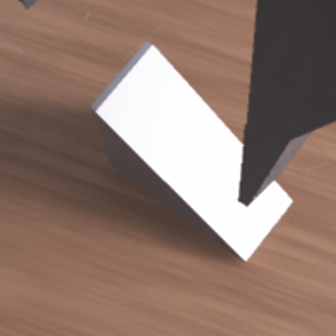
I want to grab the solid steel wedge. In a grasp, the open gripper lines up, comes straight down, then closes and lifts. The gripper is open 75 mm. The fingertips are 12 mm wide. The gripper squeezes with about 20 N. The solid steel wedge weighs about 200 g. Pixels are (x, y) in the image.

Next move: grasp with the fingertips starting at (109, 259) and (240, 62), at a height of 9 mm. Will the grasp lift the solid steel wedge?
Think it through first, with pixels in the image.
Way in: clear.
The fingers overlap it by 22 mm from their tips.
Width at the pads: 24 mm
Once gripped, the pads press on it about 5° from head-on.
Weight: about 200 g
Center of mass: (180, 154), 2 mm horizontally from the middle of where it's gripped
The pads can hold that.
Answer: Yes
